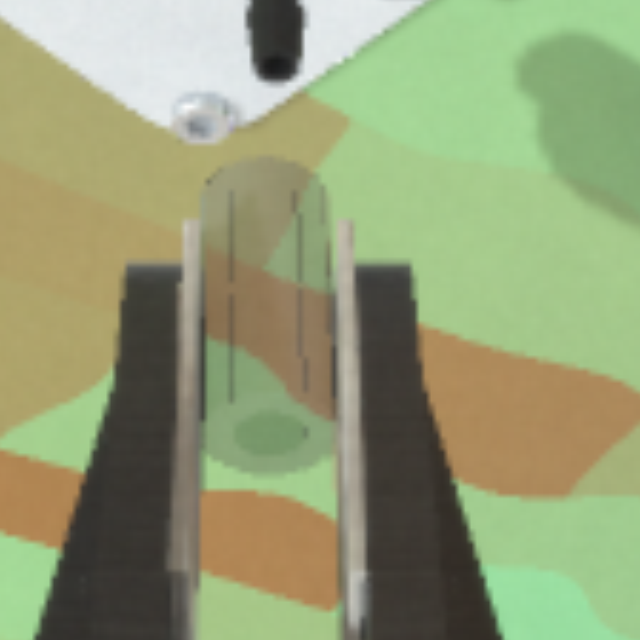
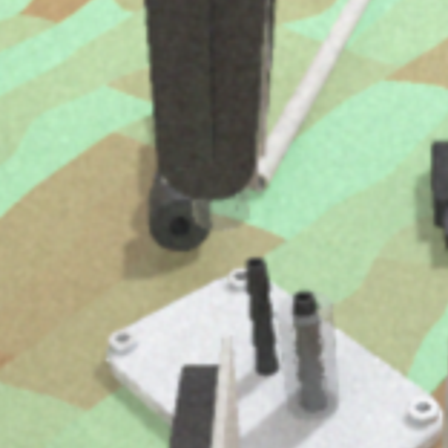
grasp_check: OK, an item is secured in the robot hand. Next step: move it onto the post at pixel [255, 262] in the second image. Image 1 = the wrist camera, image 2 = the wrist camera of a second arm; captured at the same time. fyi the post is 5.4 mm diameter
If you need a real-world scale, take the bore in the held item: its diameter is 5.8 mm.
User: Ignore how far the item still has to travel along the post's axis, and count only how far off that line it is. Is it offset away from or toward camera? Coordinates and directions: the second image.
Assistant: Away
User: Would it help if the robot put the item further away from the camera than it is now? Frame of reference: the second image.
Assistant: No
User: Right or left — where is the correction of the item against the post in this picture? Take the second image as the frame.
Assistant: Right
